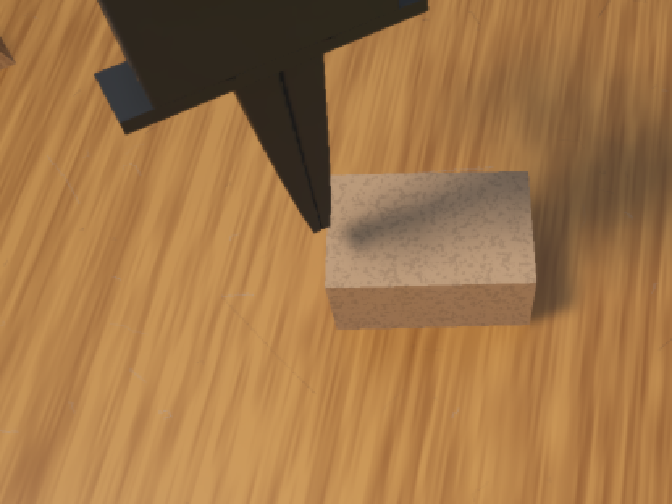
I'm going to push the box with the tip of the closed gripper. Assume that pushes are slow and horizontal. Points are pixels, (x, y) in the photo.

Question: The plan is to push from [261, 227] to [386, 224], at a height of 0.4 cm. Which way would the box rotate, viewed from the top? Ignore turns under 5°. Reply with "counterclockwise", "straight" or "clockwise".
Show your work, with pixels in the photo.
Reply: In the photo, it goes mostly right.
The center of mass is at [431, 251]. Projected to the push's height, it's at [432, 268].
The push's line passes above the center of mass.
Pushing right, above the center of mass, turns it clockwise.
Answer: clockwise
